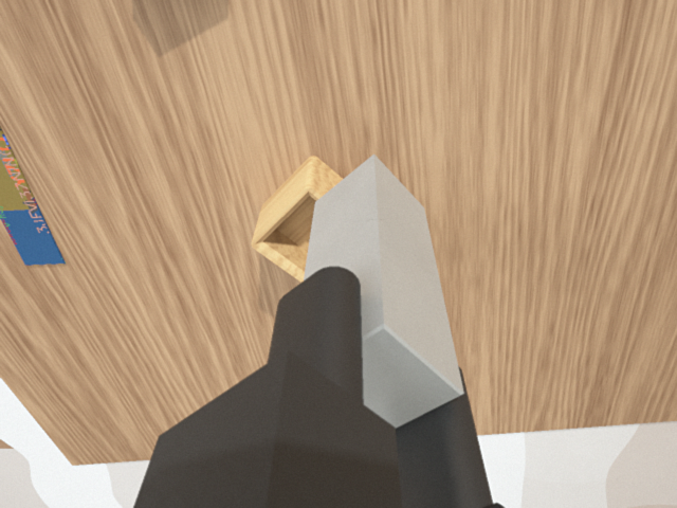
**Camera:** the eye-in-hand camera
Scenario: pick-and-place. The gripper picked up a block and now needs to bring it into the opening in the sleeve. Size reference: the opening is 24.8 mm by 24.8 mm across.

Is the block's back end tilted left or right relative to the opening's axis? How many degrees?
left, 1.1 deg
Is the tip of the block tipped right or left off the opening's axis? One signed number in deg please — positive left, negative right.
-1.1
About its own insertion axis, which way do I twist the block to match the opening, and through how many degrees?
Counterclockwise, through 4.3 degrees.
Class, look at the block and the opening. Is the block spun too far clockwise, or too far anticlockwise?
clockwise
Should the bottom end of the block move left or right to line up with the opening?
left
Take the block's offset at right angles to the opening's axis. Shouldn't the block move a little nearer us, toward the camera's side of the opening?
No
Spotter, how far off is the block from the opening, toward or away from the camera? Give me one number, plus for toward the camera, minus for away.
+18 mm
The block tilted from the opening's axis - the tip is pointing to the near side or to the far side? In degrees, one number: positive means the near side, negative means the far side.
-0.5
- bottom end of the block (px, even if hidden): (369, 204)
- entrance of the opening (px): (312, 243)
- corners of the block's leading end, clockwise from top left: (317, 201), (373, 155), (421, 206), (365, 247)
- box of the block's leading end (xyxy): [317, 155, 421, 247]
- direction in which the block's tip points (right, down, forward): [0.04, -0.57, 0.82]
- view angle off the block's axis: 29.2 deg
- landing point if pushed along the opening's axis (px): (369, 197)
